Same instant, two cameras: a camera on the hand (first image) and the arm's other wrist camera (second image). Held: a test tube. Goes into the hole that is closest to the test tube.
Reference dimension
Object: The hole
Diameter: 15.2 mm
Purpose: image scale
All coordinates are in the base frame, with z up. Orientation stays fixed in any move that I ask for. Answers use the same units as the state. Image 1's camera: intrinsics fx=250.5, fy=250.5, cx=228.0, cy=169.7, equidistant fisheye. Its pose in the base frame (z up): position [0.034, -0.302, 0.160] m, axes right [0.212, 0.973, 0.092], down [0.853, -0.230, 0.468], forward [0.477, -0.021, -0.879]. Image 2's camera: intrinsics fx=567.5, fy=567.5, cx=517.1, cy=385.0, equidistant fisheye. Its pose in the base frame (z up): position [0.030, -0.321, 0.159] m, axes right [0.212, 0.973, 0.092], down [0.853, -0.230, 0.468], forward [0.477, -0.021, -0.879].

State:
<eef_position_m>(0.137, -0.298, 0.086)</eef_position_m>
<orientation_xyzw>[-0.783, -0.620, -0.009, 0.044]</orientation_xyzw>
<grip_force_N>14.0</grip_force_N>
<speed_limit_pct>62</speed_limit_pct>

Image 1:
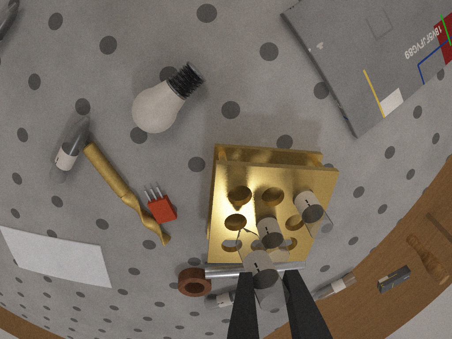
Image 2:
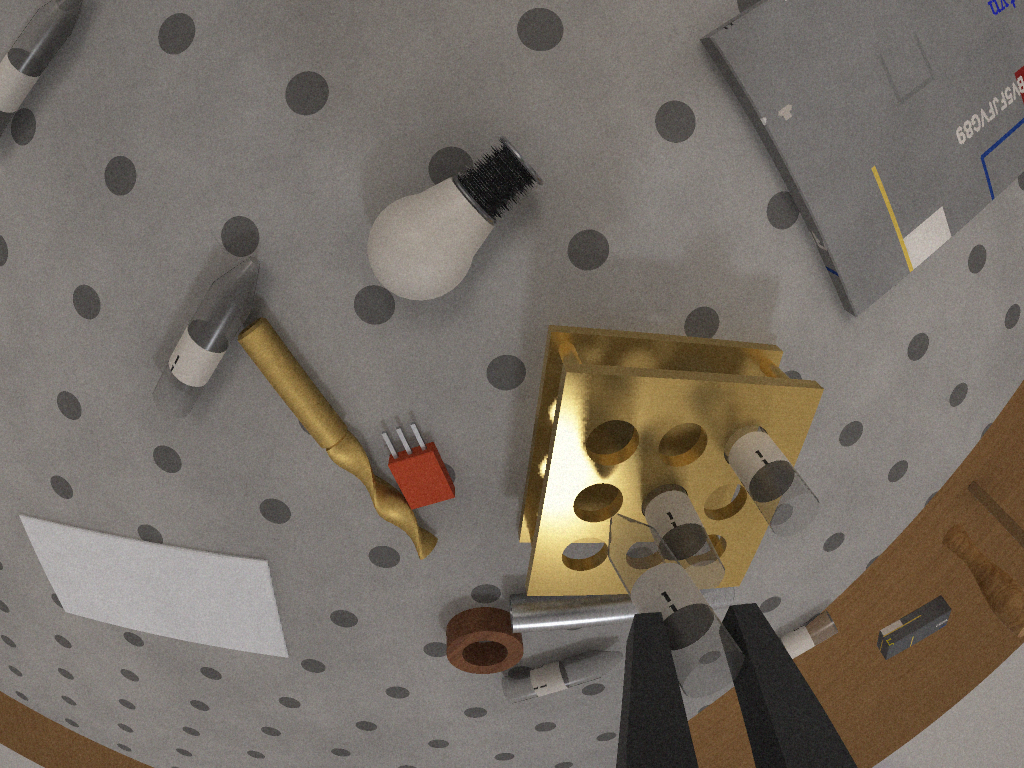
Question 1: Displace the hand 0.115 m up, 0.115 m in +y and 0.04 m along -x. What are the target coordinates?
(0.097, -0.183, 0.201)
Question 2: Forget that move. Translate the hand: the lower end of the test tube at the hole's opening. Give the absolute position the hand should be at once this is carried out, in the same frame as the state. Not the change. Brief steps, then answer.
Now at (0.137, -0.298, 0.086)
Move by (0.002, -0.003, -0.011)
x: 0.137 + 0.002 = 0.139
y: -0.298 - 0.003 = -0.301
z: 0.086 - 0.011 = 0.075
So: (0.139, -0.301, 0.075)
